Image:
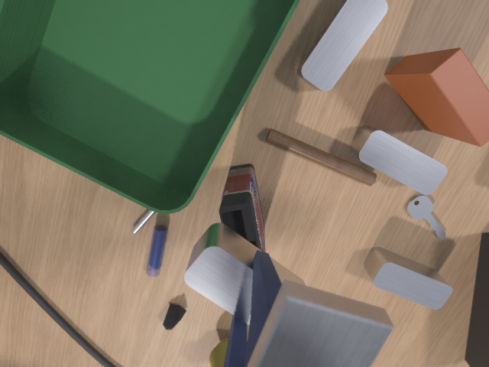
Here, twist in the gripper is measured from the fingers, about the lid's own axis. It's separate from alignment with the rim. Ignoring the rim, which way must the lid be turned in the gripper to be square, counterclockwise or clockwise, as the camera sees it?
It must be turned counterclockwise in the gripper.
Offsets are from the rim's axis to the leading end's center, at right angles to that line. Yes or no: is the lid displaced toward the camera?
No
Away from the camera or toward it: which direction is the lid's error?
Away from the camera.
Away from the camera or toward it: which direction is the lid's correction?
Toward the camera.
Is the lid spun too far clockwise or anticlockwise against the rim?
anticlockwise
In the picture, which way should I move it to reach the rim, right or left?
left
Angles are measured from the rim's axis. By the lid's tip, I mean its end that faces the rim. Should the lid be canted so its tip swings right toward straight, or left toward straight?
Right
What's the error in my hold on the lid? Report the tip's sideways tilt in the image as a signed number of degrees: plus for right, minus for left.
-2°
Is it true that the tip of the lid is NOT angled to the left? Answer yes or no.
no
